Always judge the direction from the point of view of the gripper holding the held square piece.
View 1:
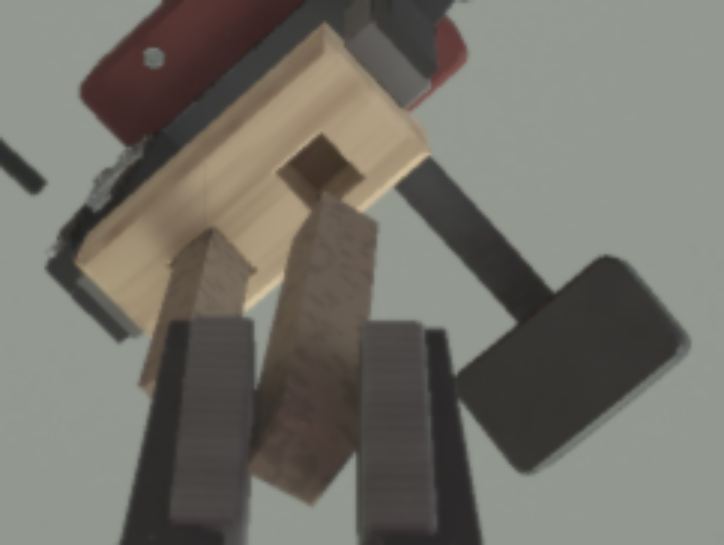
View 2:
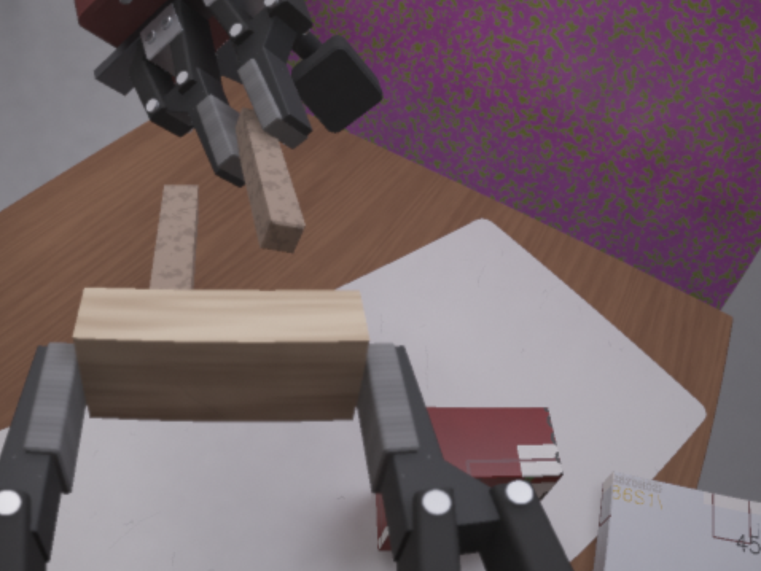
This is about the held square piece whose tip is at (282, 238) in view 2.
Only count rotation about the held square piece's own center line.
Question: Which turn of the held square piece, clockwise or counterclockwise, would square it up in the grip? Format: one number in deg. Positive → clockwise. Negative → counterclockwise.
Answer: -29
